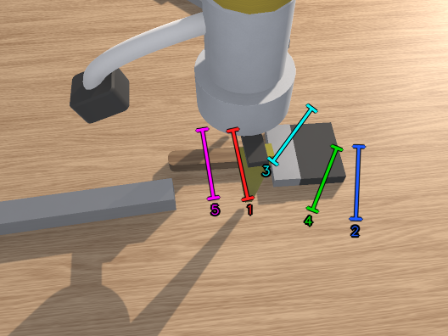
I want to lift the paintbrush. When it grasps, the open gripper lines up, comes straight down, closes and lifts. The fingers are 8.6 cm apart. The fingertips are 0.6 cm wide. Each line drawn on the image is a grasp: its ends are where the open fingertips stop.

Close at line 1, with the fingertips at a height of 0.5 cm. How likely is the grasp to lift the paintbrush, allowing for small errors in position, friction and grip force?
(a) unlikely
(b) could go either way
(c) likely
c
